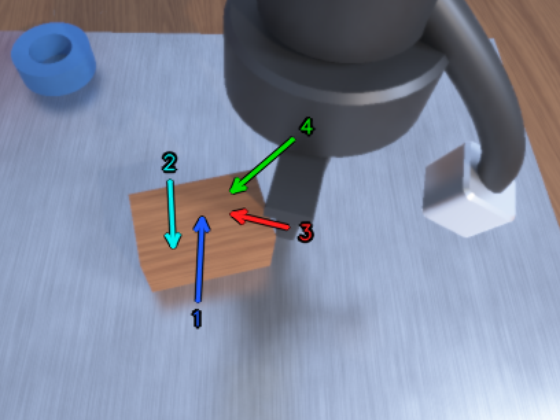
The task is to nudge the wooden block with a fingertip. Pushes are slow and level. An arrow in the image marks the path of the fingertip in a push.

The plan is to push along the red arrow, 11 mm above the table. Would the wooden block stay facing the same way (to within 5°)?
No
